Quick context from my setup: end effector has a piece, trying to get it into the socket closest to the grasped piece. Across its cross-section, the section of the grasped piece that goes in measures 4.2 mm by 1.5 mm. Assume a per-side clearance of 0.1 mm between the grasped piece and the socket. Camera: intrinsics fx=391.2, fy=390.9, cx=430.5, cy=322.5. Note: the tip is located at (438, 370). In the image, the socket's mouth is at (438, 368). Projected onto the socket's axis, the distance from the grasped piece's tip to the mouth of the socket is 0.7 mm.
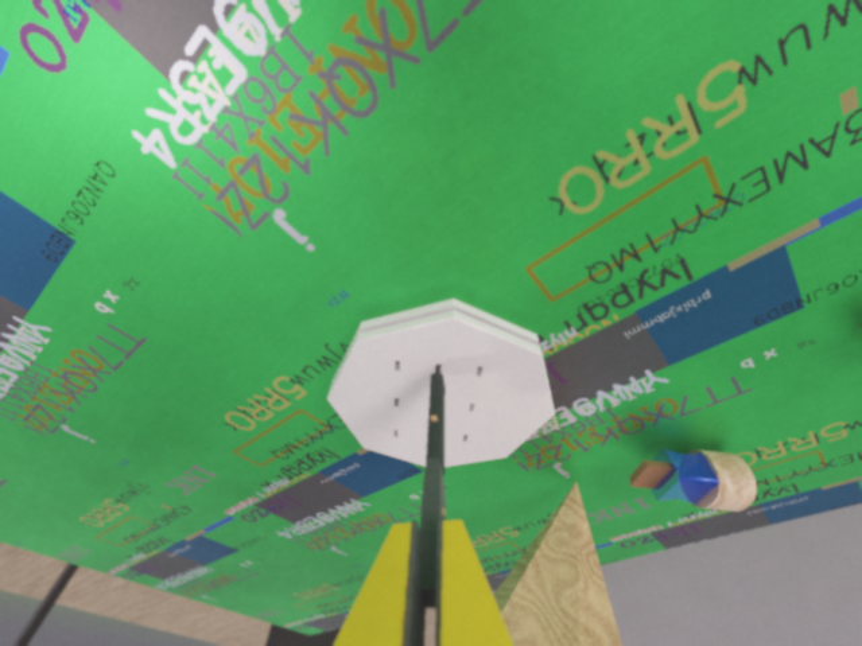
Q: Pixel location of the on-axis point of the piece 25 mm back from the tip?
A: (436, 428)

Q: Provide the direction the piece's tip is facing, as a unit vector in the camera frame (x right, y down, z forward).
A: [0.03, -0.51, 0.86]

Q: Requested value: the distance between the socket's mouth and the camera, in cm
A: 12.6 cm

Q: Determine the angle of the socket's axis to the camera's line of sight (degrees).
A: 45.5

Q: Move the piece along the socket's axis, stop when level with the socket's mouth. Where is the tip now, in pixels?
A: (438, 368)

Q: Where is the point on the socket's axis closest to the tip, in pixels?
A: (438, 370)

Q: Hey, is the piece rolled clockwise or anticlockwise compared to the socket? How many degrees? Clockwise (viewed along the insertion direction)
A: Can't tell exactly from this view: probably between 7.0° clockwise and 28.0° anticlockwise. A closer look or another angle would help.

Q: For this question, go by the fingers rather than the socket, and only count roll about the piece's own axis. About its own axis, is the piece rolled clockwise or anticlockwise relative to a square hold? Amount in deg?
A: Hard to tell from this view: probably between 19.0° clockwise and 16.0° anticlockwise. A closer look or another angle would help.

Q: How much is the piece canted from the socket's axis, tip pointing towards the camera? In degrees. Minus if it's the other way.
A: -7.8

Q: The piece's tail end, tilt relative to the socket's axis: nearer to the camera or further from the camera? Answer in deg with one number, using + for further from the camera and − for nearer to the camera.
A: -7.8

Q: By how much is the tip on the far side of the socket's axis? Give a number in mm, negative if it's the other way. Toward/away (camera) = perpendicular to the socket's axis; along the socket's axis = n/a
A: 0.0

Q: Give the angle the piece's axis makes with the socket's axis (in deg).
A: 7.8
